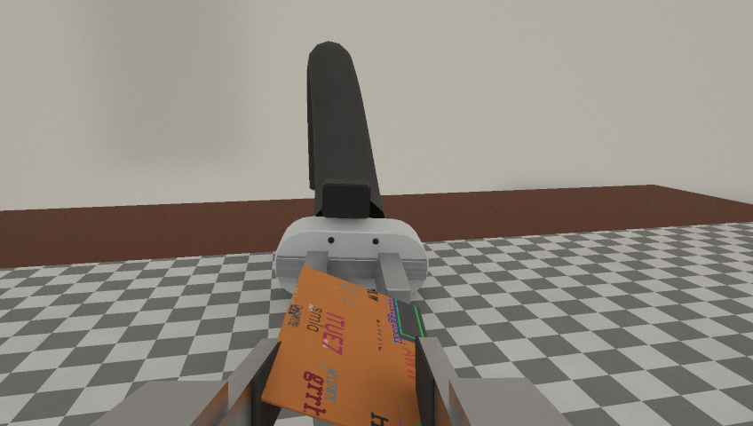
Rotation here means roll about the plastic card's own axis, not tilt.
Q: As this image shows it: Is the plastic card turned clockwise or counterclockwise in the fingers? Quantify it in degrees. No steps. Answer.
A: Clockwise, 22 degrees

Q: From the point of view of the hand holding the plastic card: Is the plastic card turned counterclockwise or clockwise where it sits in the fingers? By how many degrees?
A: Clockwise, 22 degrees

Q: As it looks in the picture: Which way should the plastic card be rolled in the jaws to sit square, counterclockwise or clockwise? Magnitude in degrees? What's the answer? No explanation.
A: Counterclockwise, 22 degrees
